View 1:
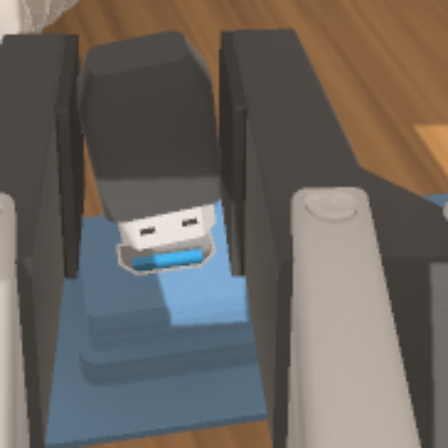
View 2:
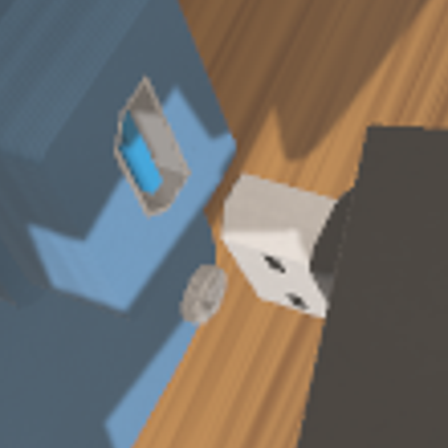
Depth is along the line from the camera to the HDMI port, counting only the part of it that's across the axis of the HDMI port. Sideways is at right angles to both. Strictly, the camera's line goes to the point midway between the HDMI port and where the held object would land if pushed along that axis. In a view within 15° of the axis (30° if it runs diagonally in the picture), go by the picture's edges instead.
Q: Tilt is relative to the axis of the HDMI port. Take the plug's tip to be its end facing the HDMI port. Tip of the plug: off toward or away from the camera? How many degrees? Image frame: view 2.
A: Away, 5°
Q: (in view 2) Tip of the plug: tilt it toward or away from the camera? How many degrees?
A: Toward, 5°
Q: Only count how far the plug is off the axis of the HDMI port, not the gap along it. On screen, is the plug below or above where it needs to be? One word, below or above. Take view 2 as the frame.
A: below
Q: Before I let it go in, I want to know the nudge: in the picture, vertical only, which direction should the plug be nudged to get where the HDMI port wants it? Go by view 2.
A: Up
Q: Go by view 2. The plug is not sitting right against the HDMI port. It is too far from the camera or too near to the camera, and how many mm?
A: Too near to the camera, by 2 mm.
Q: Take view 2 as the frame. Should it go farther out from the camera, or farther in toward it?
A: Farther out from the camera, 2 mm.
